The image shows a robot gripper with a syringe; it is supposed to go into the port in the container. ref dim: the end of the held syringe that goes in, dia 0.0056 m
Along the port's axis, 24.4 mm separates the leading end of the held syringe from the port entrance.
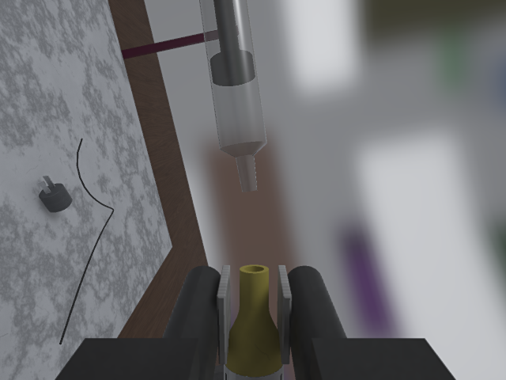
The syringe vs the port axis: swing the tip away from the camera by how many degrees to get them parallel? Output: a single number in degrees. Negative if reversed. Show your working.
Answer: If it were straight, the syringe would be seen about 86° from end-on
It's seen about 91° from end-on
Its tail end leans 91 - 86 = 5° farther from the camera, so its tip points closer to the camera
Answer: 5
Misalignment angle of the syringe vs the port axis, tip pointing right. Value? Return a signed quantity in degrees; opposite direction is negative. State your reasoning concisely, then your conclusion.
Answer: Tip at (249, 191)
50 mm back along its center line: (226, 25)
If it were straight, that would be at (250, 17)
The difference has a component of 24.2 px left
At about 3.41 px/mm, that's 24.2 / 3.41 = 7.1 mm
Its tail end leans asin(7.1 / 50) = 8° that way, so its tip points right
Answer: 8
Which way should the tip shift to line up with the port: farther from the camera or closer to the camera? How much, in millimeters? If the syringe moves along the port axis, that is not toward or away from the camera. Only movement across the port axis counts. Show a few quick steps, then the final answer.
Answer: Tip at (249, 191), port at (254, 268)
Gap along the axis ≈ 24.4 mm
Pushed straight in, it lands at (249, 272)
Its miss has a component of 3.5 px closer to the camera
Scale that way ≈ 0.97 px/mm
Offset = 3.5 / 0.97 = 3.6 mm
Answer: 3.6 mm farther
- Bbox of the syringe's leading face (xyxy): [242, 190, 257, 192]
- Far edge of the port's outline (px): (254, 266)
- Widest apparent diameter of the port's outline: 19 px
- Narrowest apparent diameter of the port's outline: 6 px
